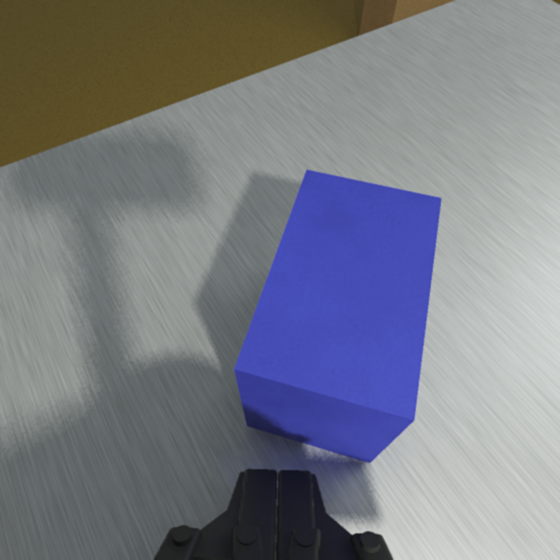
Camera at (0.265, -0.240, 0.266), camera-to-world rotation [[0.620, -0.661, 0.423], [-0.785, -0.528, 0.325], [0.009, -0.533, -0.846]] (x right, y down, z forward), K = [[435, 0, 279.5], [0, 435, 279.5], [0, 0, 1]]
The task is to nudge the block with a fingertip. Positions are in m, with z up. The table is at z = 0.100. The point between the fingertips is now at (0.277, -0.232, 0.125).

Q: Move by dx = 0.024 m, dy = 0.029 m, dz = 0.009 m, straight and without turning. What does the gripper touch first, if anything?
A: The block
